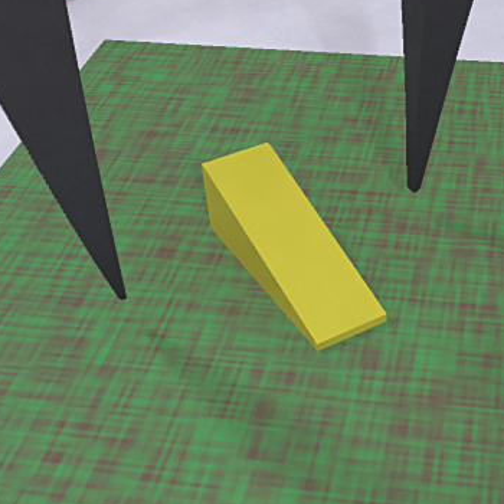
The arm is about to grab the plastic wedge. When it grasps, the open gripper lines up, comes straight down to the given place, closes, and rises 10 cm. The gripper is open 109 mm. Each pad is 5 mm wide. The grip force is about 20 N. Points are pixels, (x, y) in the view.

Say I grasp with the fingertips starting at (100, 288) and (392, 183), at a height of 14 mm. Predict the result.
It's held firmly, and lifts cleanly.
